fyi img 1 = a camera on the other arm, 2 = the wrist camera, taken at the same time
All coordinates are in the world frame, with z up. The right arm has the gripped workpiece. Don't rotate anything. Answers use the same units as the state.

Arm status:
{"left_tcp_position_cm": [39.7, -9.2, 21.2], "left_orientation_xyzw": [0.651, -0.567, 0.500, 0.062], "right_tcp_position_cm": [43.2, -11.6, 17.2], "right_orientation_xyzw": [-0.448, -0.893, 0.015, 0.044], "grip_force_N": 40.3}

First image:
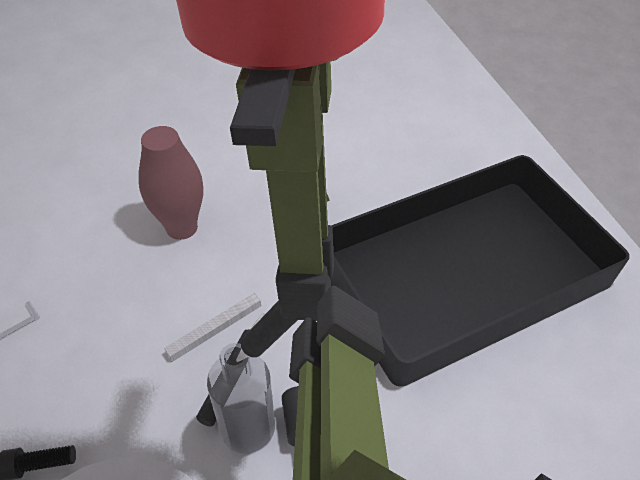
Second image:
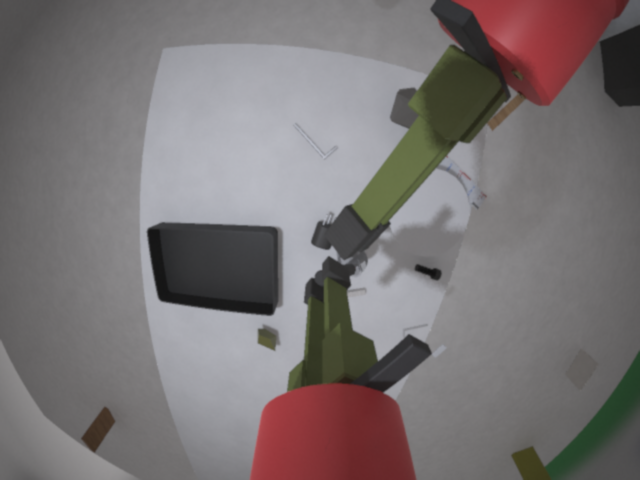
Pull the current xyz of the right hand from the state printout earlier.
[43.2, -11.6, 17.2]

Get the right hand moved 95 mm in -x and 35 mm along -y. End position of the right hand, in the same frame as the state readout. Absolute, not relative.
[33.7, -15.1, 17.2]
